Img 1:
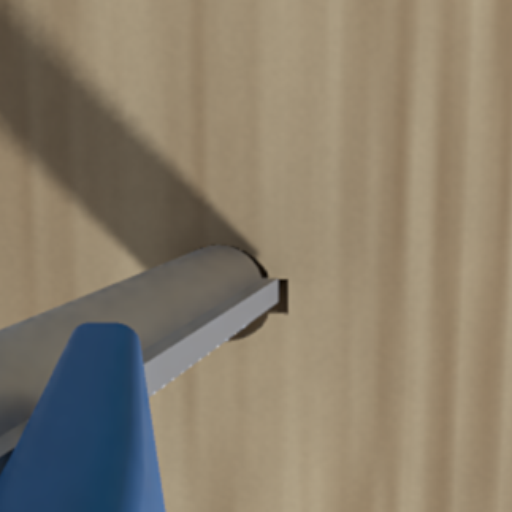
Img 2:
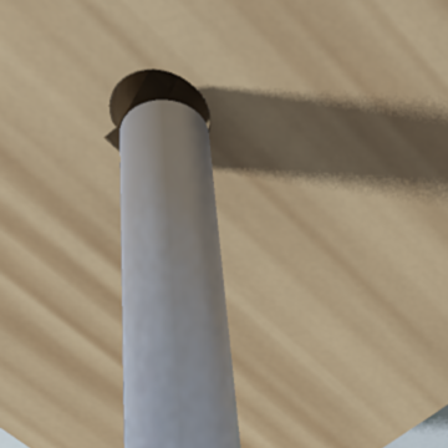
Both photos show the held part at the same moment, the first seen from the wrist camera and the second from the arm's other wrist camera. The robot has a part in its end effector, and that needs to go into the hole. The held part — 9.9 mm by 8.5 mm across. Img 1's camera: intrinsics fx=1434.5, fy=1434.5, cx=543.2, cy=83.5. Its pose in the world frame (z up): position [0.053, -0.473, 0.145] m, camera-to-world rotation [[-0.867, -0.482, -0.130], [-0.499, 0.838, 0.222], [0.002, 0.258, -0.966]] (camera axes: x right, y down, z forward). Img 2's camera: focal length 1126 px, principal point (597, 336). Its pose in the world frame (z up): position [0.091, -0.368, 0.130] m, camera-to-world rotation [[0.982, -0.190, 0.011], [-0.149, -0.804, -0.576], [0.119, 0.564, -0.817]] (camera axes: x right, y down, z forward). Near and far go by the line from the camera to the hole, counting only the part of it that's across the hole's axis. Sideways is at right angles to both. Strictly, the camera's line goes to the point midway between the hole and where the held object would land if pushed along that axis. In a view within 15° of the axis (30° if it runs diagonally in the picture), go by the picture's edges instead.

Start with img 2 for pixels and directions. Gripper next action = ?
Tilt the part's back end 15° to the left and 5° toward the viewer, pivoting on its tip. Twist it 3° clockwise, as seen from its back end. Shift the part 1.2 mm to the left and 0.6 mm toward the viewer. Then push it straight in.
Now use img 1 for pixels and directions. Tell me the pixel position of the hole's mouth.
(221, 293)
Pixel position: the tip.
(218, 290)
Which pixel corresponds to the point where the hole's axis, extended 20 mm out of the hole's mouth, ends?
(169, 390)
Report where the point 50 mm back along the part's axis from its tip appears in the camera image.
(30, 395)
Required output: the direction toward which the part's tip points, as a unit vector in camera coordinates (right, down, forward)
[-0.01, 0.02, 1.00]
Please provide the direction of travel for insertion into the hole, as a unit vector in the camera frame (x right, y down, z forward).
[0.00, -0.26, 0.97]
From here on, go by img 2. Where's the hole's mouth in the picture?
(160, 114)
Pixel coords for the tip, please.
(165, 135)
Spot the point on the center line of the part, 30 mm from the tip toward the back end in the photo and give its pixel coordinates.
(177, 344)
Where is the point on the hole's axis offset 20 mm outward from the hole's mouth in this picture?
(115, 205)
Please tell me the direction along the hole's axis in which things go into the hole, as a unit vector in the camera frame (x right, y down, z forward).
[-0.12, -0.56, 0.82]
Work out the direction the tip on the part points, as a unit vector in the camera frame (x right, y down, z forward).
[-0.28, -0.71, 0.64]
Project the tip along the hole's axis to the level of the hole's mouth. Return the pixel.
(169, 125)
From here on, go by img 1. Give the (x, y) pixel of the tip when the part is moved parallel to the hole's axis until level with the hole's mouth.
(223, 280)
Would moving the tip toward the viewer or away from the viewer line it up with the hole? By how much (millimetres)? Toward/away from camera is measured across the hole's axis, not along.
Away, 1.3 mm
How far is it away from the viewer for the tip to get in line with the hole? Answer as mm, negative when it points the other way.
1.3
